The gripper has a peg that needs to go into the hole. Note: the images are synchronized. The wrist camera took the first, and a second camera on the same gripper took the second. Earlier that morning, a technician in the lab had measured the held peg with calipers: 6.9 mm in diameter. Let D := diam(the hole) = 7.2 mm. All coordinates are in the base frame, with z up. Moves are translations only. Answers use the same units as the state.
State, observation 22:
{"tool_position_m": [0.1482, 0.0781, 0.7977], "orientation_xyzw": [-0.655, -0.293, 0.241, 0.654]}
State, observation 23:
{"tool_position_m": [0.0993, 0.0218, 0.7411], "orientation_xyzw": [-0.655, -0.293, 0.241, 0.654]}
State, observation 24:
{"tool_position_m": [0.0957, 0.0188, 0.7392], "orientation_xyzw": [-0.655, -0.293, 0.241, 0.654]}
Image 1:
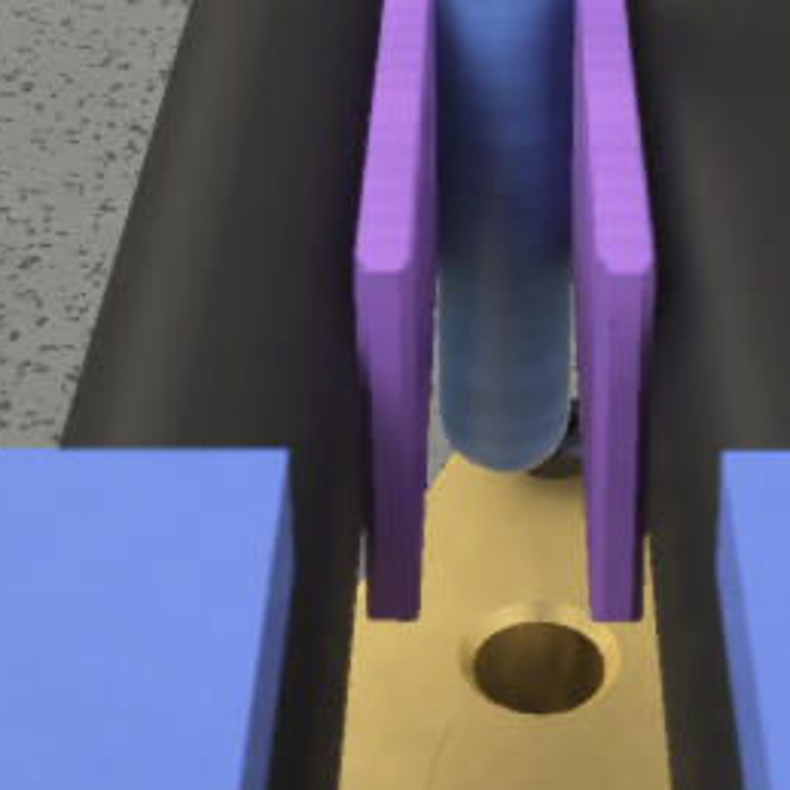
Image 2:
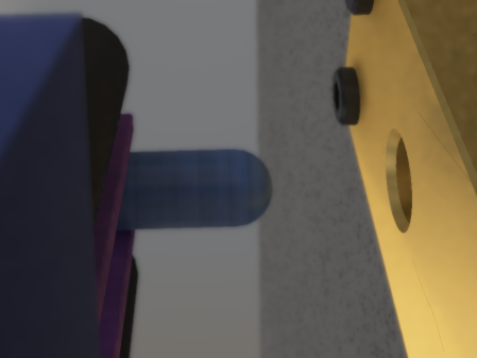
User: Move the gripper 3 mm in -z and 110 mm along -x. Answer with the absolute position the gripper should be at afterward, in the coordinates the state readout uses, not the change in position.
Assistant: [-0.0143, 0.0188, 0.7362]
